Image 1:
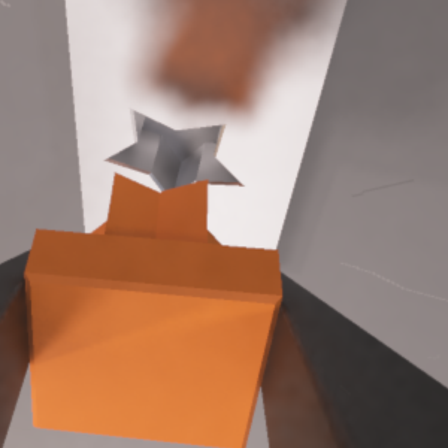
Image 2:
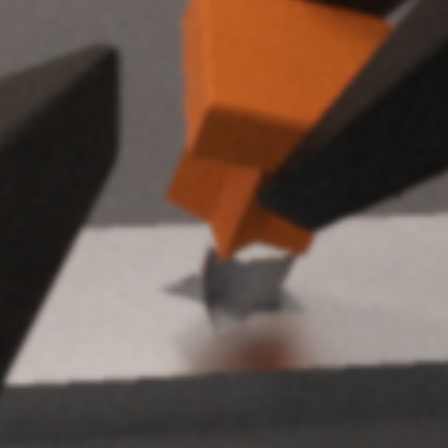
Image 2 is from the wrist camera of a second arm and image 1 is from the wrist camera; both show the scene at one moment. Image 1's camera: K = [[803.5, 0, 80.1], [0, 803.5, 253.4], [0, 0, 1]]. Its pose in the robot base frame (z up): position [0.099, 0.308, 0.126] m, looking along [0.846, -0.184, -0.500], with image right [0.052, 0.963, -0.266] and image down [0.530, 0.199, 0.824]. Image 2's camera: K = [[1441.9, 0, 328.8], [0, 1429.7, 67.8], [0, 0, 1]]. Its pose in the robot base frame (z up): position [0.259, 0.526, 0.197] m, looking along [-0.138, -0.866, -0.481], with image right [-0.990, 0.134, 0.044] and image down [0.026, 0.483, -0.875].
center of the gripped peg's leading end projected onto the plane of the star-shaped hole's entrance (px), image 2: x=239, y=285
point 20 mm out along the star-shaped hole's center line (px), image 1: x=154, y=232
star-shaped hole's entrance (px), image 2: x=238, y=285
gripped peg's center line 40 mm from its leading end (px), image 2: x=308, y=61

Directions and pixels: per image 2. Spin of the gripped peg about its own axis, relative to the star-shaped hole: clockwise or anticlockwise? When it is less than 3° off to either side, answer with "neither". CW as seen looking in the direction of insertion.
neither
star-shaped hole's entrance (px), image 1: x=174, y=158
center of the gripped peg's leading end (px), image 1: x=157, y=223
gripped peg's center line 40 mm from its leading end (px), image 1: x=144, y=370
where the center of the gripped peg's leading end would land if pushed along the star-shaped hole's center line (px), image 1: x=174, y=158
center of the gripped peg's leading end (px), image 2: x=240, y=214
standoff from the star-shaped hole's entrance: 17.7 mm

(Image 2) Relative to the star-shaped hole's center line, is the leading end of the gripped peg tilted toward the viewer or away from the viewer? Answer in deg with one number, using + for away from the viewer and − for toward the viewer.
7

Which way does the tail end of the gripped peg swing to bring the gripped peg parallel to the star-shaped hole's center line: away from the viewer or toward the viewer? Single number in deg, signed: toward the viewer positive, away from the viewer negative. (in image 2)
-7
